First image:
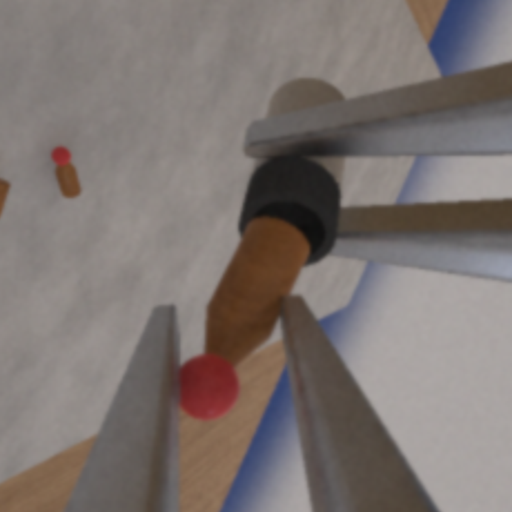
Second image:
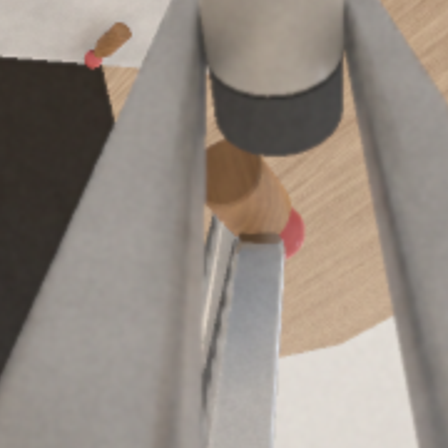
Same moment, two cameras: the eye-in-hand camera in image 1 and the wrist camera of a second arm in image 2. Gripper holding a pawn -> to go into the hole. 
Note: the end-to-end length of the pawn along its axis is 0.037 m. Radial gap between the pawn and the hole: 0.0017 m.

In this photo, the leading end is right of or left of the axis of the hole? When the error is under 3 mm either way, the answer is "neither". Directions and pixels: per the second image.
left
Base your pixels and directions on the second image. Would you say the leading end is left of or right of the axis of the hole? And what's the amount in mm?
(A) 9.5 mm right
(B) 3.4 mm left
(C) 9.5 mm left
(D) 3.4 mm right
C
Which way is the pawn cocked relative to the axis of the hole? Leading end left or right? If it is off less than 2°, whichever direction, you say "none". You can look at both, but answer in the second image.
left
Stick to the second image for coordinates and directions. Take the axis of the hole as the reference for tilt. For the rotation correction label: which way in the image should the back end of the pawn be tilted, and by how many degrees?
Left, 14°
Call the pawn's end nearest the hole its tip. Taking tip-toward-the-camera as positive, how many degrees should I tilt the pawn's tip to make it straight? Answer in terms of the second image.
-16 degrees
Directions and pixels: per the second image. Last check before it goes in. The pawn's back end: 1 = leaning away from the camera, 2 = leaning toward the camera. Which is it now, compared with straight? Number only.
1
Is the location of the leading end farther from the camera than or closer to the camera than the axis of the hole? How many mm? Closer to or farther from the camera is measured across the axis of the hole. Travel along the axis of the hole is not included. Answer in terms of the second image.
closer, 0.5 mm
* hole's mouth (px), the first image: [287, 231]
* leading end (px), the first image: [279, 237]
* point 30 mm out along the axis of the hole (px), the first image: [266, 341]
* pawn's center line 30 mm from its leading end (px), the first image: [211, 377]
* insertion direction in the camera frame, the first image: [0.12, -0.72, 0.68]
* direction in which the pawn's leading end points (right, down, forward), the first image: [0.37, -0.82, 0.43]
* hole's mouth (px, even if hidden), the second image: [279, 107]
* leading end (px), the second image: [226, 171]
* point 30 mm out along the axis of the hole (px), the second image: [287, 226]
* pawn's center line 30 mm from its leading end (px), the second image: [274, 228]
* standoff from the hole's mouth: 12.8 mm
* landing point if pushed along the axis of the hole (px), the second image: [218, 116]
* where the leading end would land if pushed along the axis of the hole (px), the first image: [288, 194]
